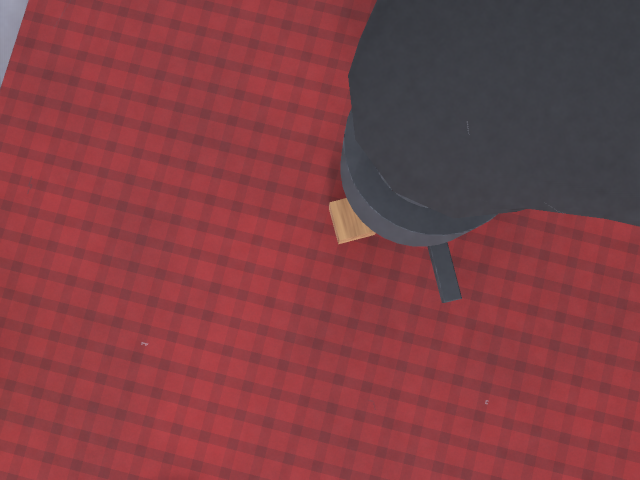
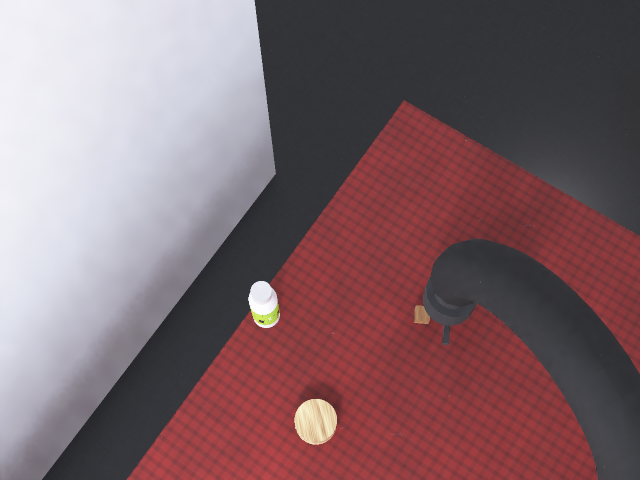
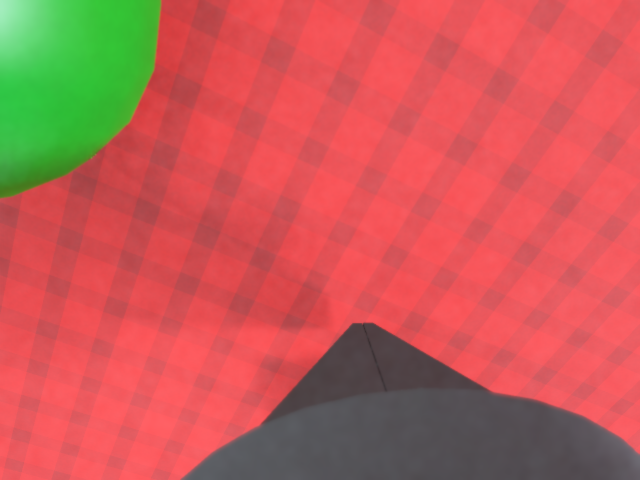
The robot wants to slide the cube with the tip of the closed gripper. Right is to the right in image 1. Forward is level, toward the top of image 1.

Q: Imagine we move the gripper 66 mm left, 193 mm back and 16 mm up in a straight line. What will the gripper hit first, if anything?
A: The cube
